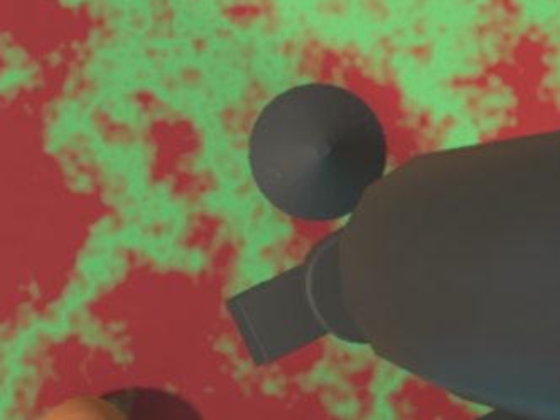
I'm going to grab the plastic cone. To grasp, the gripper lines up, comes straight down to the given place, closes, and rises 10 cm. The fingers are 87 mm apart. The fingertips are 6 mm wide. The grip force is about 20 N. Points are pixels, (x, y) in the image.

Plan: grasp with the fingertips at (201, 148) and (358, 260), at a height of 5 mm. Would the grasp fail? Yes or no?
Yes
